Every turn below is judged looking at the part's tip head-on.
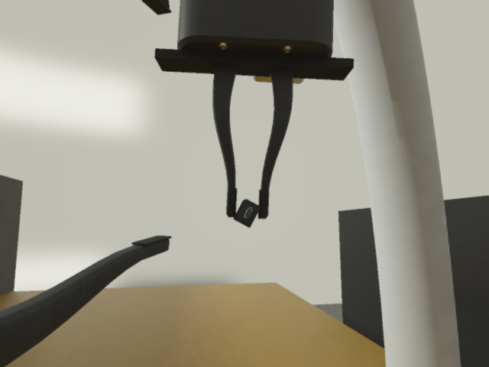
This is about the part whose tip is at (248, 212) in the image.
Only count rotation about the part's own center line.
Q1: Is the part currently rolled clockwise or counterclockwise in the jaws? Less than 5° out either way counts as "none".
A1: clockwise
